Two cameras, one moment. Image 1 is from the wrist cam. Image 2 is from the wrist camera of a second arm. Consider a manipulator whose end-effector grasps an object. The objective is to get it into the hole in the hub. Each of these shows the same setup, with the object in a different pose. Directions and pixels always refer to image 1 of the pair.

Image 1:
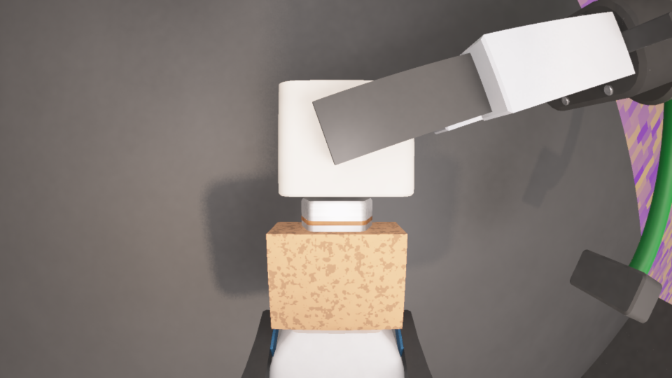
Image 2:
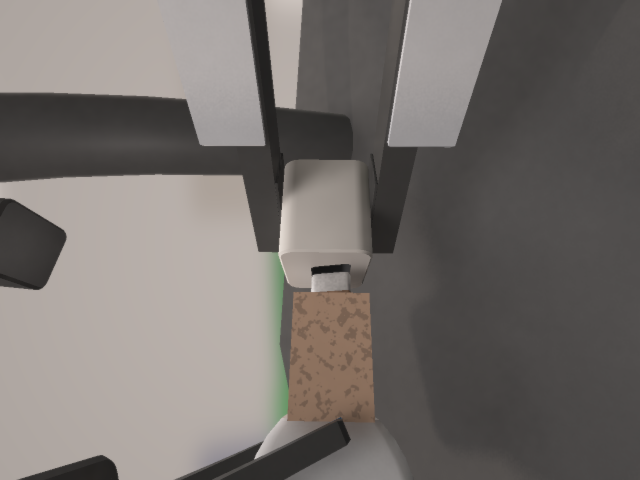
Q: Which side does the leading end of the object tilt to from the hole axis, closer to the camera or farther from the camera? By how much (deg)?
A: 0°
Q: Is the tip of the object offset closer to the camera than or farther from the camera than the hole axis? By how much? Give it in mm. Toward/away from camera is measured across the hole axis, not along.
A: 0.0 mm
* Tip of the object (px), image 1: (336, 199)
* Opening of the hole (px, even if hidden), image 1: (336, 191)
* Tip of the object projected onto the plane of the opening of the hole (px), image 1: (336, 191)
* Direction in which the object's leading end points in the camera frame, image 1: [0.00, -1.00, -0.09]
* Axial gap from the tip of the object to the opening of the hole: 2.9 mm

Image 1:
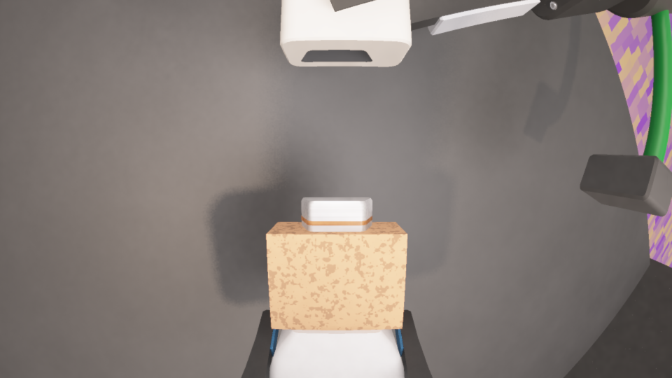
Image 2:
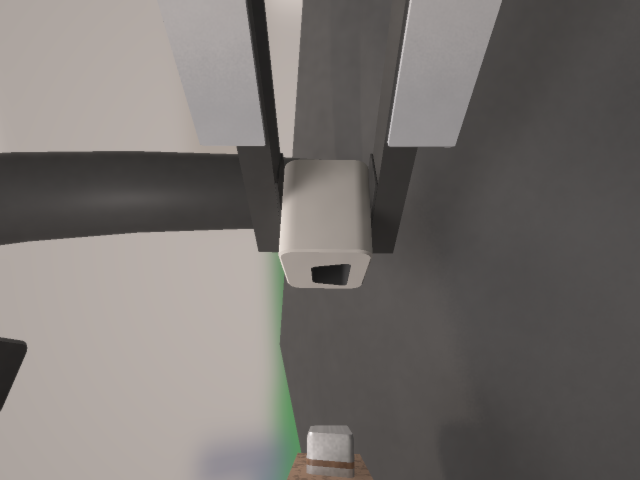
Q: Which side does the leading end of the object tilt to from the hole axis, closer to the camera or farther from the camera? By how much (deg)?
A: 0°
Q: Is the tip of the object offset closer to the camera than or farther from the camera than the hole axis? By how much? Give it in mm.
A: 0.0 mm
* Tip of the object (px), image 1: (336, 199)
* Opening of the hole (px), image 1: (336, 56)
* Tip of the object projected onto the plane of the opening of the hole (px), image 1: (336, 56)
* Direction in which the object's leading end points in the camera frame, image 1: [0.00, -1.00, -0.09]
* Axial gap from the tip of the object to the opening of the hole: 57.5 mm
